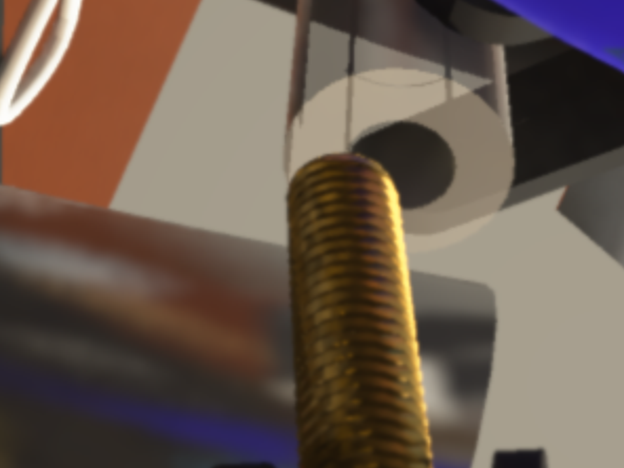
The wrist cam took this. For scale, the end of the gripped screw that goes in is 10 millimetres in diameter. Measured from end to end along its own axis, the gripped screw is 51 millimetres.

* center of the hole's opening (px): [400, 166]
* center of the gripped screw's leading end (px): [341, 194]
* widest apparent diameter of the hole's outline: 112 px
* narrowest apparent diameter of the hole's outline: 89 px
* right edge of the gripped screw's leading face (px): [394, 194]
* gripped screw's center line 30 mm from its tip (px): [363, 438]
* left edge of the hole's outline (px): [343, 163]
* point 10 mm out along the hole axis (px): [400, 232]
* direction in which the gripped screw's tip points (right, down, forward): [-0.19, -0.71, 0.67]
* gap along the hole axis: 10.0 mm
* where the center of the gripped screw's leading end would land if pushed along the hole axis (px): [344, 129]
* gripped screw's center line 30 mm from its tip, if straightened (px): [330, 443]
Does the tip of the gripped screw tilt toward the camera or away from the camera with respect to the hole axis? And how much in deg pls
away, 0.9°
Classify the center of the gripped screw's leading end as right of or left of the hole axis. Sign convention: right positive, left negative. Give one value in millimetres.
-5.4
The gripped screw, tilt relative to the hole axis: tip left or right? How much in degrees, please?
left, 4.7°
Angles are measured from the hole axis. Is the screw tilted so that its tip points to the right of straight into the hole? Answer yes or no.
no
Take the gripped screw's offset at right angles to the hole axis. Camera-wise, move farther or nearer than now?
Farther
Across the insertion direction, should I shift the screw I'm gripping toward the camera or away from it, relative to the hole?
I should shift it away from the camera.
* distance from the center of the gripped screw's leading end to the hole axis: 6.8 mm
